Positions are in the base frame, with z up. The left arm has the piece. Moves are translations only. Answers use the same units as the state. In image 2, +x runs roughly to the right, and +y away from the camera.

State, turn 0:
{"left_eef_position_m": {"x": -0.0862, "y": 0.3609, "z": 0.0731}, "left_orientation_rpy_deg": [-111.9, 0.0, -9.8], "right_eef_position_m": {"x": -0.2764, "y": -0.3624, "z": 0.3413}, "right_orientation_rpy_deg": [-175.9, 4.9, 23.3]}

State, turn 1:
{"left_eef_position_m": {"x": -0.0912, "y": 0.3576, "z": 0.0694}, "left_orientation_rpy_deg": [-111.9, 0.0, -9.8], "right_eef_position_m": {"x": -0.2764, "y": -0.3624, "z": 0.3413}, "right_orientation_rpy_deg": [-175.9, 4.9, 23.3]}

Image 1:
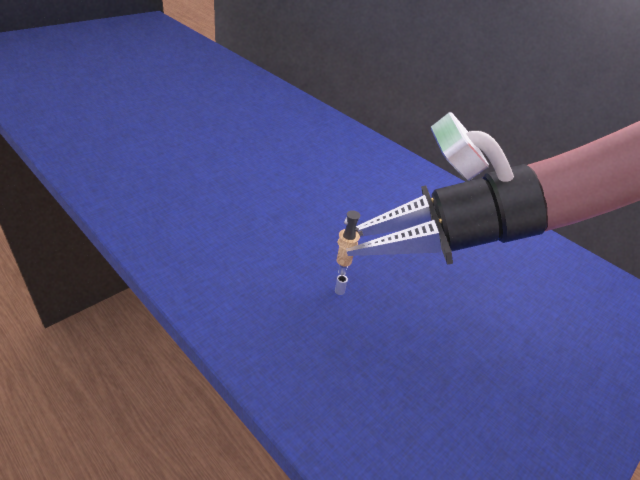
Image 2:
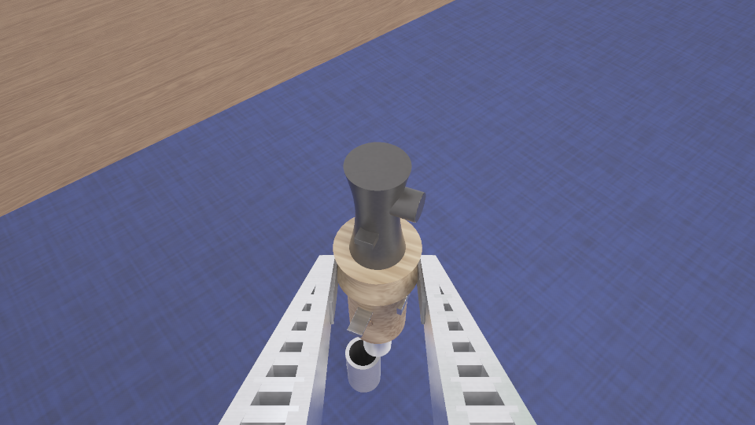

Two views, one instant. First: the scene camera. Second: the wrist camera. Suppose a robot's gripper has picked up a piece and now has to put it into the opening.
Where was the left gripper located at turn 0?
{"x": -0.0862, "y": 0.3609, "z": 0.0731}
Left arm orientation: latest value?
[-111.9, 0.0, -9.8]
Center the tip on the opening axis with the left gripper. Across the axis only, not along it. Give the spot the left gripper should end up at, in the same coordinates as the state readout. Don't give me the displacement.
{"x": -0.0962, "y": 0.3577, "z": 0.0694}
